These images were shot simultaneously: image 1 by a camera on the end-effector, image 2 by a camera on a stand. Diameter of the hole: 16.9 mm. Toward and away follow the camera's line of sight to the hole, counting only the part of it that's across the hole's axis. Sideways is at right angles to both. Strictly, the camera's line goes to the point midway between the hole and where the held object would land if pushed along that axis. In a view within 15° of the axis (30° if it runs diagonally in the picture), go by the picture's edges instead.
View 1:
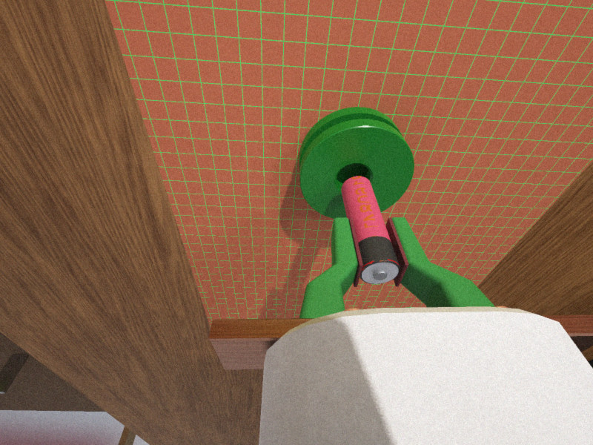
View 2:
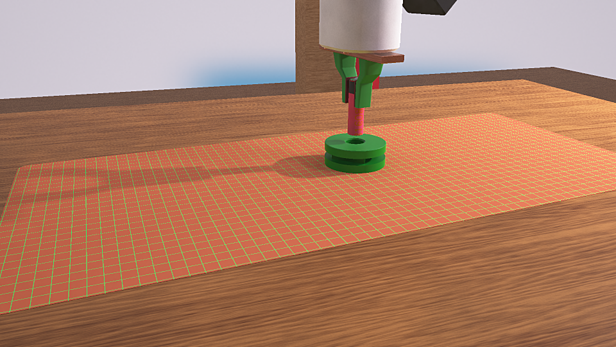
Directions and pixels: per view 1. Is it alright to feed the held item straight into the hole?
Yes. It's lined up and straight, so slide it straight in.
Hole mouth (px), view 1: [353, 179]
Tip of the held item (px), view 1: [355, 188]
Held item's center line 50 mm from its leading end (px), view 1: [379, 273]
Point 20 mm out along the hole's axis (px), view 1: [360, 205]
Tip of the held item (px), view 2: [355, 133]
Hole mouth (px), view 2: [354, 141]
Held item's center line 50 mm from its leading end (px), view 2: [357, 79]
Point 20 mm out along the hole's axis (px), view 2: [355, 119]
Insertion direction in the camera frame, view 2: [0.00, 0.93, 0.36]
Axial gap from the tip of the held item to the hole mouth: 0.0069 m
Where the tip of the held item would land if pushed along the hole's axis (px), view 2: [354, 140]
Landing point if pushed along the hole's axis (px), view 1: [353, 179]
